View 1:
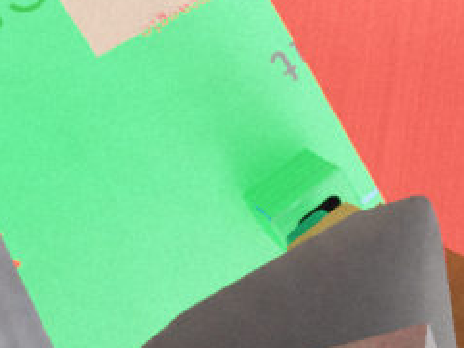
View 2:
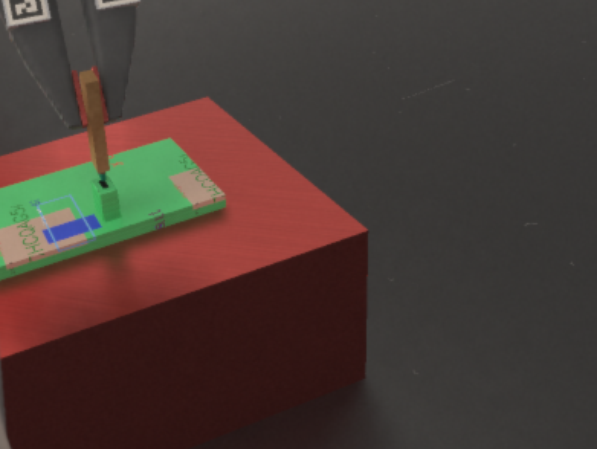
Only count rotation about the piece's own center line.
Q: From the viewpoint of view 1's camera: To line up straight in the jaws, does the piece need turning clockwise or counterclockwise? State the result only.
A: Clockwise

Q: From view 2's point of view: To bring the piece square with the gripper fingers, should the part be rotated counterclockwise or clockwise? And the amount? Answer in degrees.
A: 6.0° clockwise

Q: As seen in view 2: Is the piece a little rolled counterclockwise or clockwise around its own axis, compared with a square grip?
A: Counterclockwise

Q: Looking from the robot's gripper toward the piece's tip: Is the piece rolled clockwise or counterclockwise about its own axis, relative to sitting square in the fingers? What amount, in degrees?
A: 6.0° counterclockwise
